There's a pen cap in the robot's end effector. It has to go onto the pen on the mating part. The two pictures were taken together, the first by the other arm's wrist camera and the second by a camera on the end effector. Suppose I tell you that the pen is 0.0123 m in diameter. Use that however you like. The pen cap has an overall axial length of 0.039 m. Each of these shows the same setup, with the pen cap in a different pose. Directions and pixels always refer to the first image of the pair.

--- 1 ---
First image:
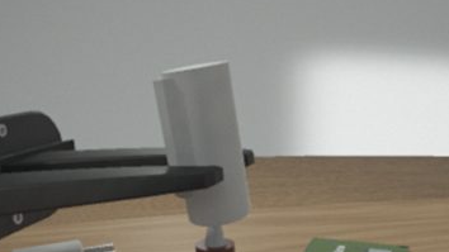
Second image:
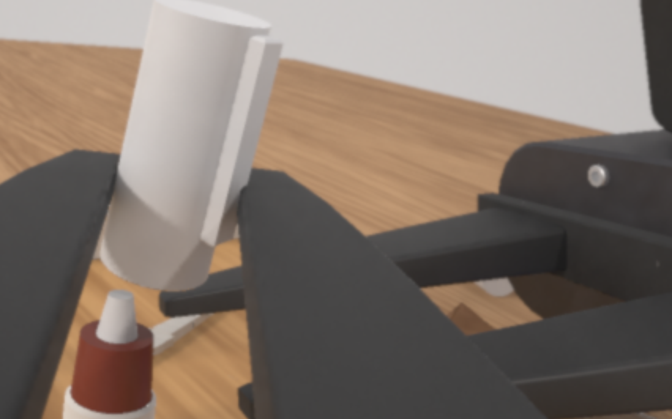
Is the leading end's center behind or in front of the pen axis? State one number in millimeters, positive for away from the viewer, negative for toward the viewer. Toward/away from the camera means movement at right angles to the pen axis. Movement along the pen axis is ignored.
-5.4

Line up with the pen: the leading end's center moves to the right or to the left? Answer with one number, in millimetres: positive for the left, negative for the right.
1.6
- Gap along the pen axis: 3.9 mm

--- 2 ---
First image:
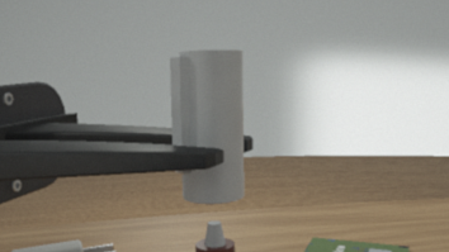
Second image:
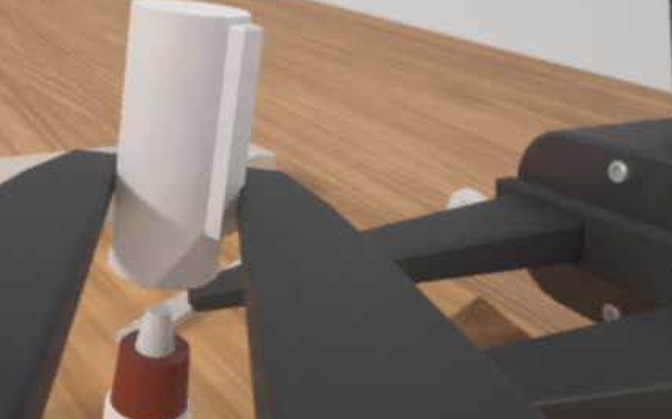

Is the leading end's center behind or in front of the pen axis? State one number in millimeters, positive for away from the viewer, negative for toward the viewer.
0.1

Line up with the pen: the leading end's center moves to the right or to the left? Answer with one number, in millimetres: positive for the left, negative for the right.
0.0
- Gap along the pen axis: 7.4 mm

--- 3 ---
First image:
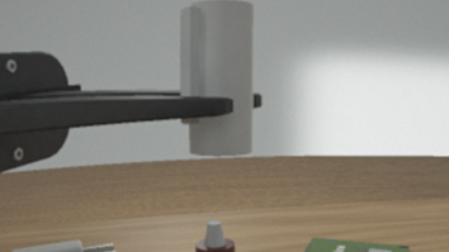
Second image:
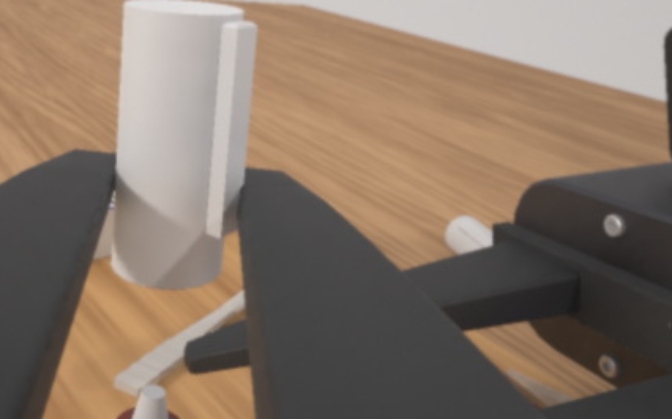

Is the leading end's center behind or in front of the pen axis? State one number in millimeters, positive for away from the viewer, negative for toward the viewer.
-1.0

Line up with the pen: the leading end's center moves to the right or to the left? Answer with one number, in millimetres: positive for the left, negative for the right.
2.4
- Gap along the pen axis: 19.9 mm

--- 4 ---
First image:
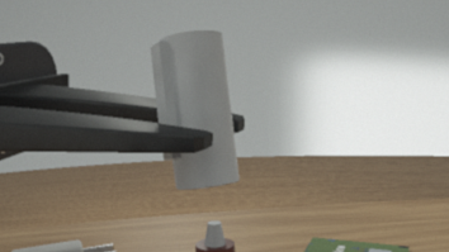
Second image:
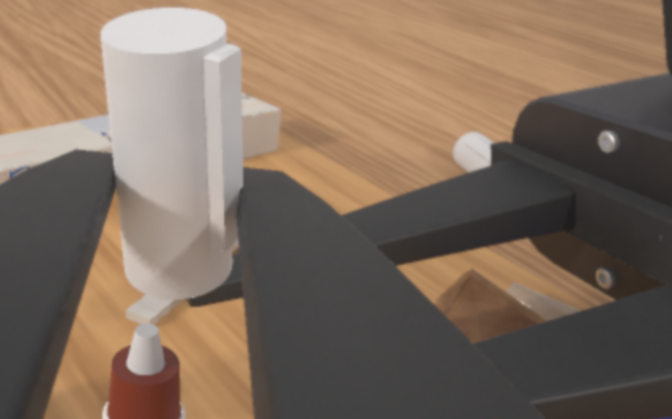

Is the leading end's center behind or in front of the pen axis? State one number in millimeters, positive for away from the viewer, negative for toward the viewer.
-4.4

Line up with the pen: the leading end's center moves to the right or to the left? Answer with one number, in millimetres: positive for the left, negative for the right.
-1.4
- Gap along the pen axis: 11.8 mm

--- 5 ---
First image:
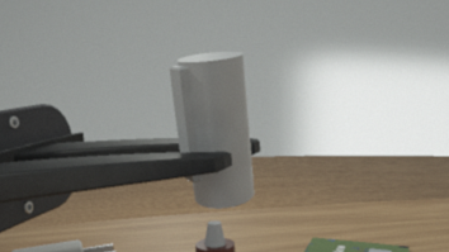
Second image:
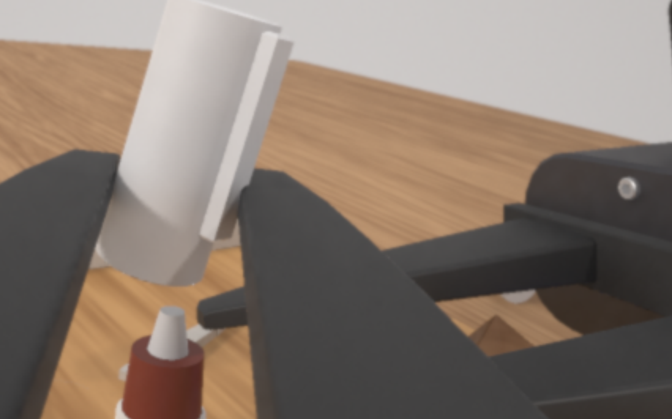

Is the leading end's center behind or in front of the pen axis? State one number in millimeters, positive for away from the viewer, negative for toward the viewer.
3.3

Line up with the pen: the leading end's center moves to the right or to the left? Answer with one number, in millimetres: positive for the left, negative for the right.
3.1
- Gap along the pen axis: 6.7 mm
